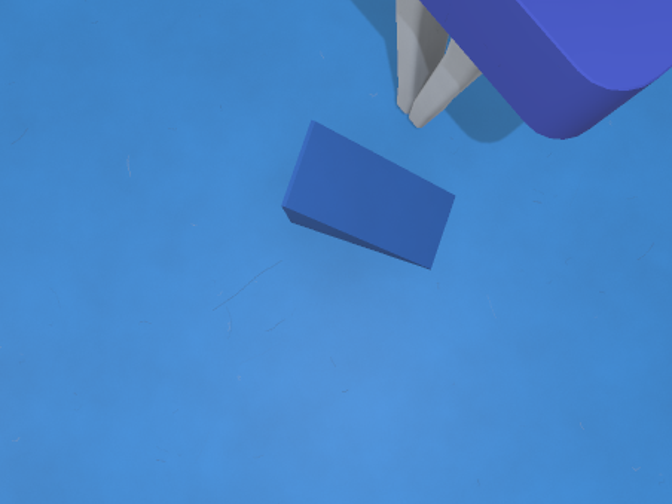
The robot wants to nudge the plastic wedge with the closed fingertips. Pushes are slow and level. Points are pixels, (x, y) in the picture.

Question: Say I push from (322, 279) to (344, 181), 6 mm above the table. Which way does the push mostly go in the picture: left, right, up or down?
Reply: up

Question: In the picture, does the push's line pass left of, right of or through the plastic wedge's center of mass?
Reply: Left of it

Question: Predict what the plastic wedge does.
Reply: It slides, and turns clockwise by about 35° (seen from above).
